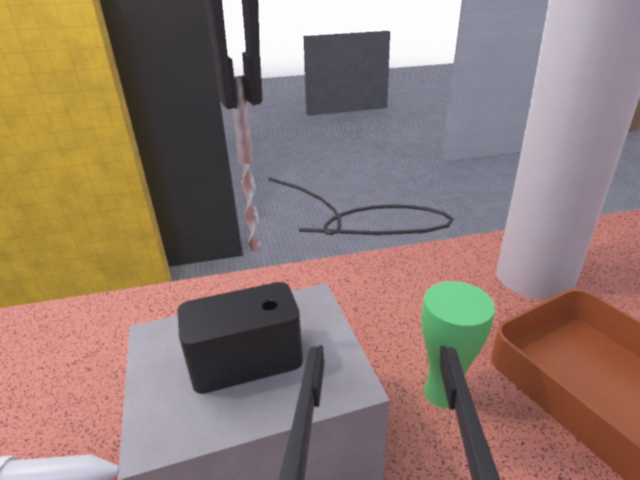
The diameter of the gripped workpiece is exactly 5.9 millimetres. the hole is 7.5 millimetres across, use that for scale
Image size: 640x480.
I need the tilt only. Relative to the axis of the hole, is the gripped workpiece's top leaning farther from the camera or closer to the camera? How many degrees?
farther, 2.8°

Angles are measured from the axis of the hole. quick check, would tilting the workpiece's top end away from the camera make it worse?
yes

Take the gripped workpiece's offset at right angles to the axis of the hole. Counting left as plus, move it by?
-3.6 mm

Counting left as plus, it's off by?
3.6 mm

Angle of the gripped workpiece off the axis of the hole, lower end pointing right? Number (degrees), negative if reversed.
-1.1

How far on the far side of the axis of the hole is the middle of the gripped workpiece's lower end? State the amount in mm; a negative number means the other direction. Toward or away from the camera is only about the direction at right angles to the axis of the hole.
+9.2

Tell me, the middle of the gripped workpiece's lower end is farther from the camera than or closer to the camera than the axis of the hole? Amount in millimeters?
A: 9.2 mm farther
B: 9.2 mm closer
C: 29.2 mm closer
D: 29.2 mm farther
A

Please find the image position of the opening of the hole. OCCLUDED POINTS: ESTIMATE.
(269, 304)

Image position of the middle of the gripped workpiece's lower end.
(255, 250)

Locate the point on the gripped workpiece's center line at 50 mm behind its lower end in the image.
(244, 144)

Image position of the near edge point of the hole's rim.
(270, 309)

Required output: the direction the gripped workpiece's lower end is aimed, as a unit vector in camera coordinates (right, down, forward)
[0.02, 0.87, 0.49]

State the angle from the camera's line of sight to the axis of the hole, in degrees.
50.1°

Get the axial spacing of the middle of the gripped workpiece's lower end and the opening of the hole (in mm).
25.2 mm

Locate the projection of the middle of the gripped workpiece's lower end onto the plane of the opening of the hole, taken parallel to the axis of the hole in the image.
(260, 293)

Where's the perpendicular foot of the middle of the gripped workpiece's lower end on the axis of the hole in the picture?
(264, 261)
